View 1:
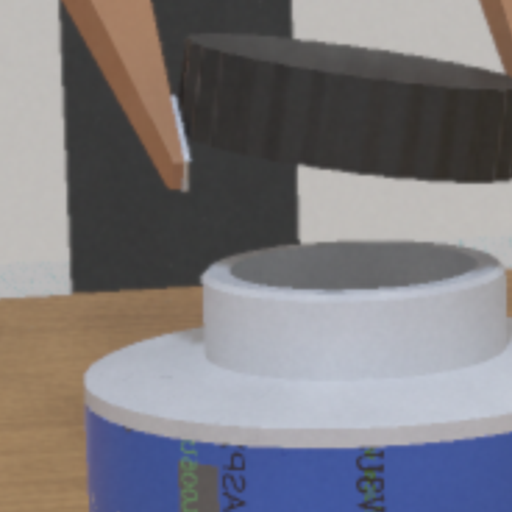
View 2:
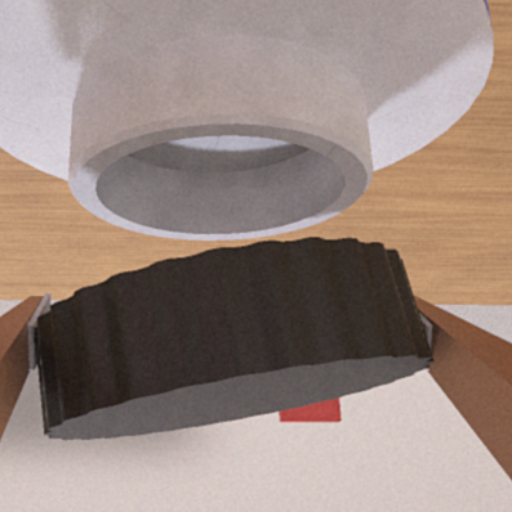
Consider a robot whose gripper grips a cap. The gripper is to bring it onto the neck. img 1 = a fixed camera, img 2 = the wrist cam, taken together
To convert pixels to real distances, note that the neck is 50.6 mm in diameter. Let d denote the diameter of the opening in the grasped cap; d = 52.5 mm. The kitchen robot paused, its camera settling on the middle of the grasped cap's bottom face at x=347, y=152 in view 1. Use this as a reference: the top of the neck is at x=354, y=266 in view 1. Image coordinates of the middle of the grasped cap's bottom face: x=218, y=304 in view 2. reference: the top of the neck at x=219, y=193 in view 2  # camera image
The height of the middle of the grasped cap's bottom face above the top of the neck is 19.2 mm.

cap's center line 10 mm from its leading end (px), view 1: x=355, y=93
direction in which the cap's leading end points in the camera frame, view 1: [-0.14, 0.98, 0.12]
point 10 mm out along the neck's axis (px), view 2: x=220, y=249
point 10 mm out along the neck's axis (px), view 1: x=352, y=207
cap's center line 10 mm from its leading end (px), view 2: x=231, y=367
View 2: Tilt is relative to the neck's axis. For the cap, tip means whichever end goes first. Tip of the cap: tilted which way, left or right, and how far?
10° to the left
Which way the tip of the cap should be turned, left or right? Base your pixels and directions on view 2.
It should be turned to the right.
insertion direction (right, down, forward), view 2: [0.00, -0.93, 0.38]
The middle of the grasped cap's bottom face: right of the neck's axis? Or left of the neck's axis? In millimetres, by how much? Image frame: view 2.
0.6 mm left
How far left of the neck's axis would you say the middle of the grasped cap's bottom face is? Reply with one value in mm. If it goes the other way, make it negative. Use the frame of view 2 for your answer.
0.6
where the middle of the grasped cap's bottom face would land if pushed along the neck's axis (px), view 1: x=350, y=266
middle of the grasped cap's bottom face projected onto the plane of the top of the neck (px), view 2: x=215, y=192
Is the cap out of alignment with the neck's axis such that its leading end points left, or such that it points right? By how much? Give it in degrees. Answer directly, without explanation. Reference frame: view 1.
9° left
